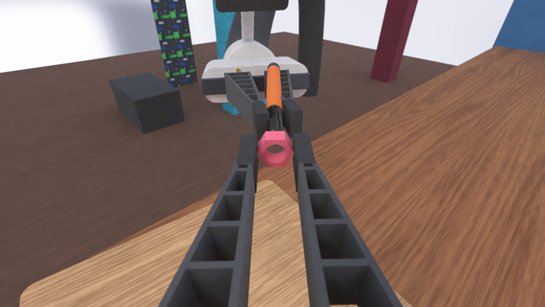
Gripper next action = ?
It's lined up and straight, so guide it straight on.
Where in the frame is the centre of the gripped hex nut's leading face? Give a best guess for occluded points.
[275, 144]
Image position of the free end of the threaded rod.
[275, 137]
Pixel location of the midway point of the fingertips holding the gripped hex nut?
[275, 148]
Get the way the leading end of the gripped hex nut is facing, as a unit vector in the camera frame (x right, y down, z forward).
[-0.01, -0.58, 0.82]
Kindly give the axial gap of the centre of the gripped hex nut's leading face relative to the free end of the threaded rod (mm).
7.1
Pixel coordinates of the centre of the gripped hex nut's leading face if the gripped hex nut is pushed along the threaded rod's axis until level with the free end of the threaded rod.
[275, 137]
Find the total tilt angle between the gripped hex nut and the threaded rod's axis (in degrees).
0.0
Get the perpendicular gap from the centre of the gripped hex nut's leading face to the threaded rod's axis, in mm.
0.2
